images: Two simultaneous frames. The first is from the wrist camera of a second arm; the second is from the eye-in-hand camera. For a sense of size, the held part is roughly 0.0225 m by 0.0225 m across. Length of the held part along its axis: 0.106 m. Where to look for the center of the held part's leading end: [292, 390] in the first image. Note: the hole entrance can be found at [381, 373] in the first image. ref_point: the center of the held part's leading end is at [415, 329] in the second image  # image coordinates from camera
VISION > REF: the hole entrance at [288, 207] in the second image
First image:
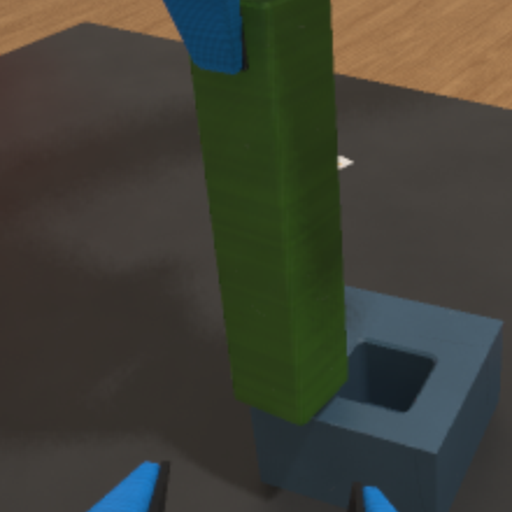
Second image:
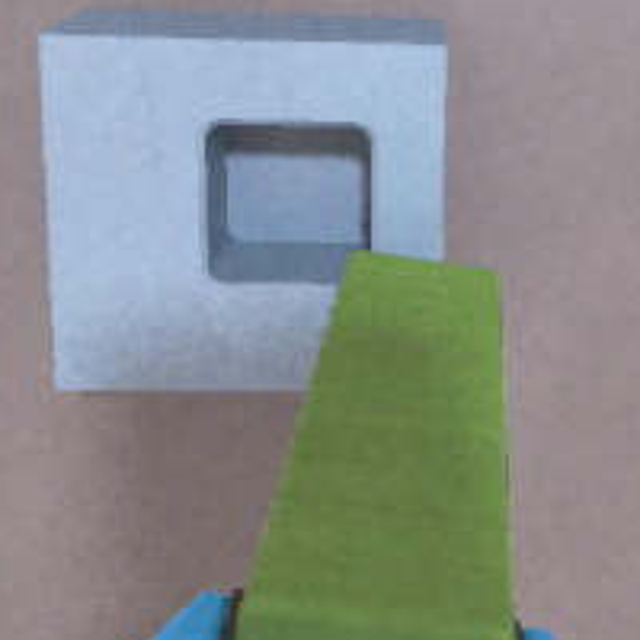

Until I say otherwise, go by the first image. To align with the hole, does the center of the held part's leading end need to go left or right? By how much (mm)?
Right, 24.2 mm
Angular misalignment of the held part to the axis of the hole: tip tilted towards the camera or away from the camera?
Towards
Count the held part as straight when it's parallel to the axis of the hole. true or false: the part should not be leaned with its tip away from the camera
false
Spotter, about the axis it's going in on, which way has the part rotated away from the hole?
Clockwise
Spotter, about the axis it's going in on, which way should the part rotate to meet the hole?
Counterclockwise
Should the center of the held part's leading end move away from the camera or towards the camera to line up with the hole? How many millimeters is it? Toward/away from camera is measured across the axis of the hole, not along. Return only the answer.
Away, 8.3 mm
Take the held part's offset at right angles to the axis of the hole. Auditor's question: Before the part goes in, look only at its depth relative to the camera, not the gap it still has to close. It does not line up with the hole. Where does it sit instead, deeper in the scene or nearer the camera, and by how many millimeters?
Nearer the camera, 8.3 mm
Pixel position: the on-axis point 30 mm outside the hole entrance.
[377, 284]
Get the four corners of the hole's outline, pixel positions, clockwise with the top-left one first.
[359, 337], [437, 357], [405, 412], [323, 390]
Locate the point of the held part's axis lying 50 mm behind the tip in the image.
[277, 224]
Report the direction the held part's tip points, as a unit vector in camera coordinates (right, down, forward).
[0.02, 0.85, 0.52]
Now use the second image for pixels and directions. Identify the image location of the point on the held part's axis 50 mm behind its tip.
[397, 465]
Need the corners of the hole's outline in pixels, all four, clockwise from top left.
[203, 125], [371, 128], [370, 286], [207, 284]
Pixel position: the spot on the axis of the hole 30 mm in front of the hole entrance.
[269, 263]
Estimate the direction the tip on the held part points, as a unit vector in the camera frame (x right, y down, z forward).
[-0.05, -0.26, 0.96]
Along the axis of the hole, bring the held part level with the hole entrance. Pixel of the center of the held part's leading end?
[415, 321]
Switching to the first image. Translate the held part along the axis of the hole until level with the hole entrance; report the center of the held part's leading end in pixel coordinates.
[293, 401]
